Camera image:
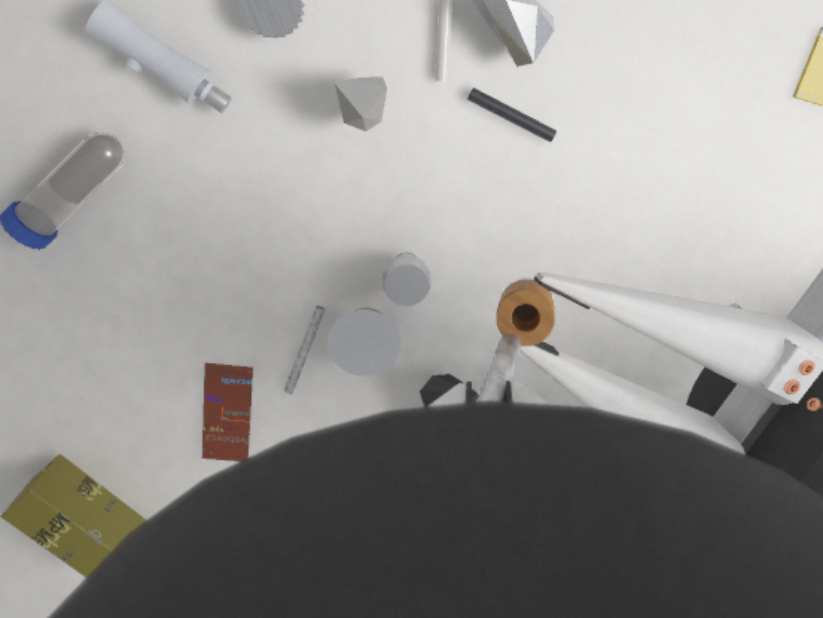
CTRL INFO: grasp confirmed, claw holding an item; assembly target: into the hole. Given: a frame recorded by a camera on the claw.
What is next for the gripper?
Tilt the item's rear end 3° right, pivoting on its tip. Shift the item 4 mm right and 7 mm up in the image. Then guide it straight in.
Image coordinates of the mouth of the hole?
(525, 318)
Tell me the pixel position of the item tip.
(509, 343)
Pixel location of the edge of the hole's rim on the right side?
(539, 318)
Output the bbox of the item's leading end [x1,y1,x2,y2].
[499, 333, 520, 354]
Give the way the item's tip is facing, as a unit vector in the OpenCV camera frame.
[0.14, -0.19, 0.97]
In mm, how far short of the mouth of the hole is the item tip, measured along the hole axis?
Hard to tell when looking along the axis: roughly 0 to 8 mm. A look from the side would settle it.
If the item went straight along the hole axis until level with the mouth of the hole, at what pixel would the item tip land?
(509, 343)
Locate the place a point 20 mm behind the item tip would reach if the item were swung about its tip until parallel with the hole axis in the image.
(506, 362)
